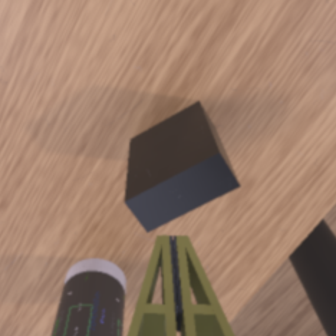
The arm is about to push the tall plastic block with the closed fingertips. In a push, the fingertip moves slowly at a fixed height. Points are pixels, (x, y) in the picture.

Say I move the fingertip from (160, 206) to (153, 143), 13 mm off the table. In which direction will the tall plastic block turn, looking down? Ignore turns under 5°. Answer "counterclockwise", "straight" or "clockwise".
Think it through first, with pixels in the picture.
In the picture, it goes mostly up.
The center of mass is at (176, 158). Projected to the push's height, it's at (173, 139).
The push's line passes left of the center of mass.
Pushing up, left of the center of mass, turns it clockwise.
Answer: clockwise
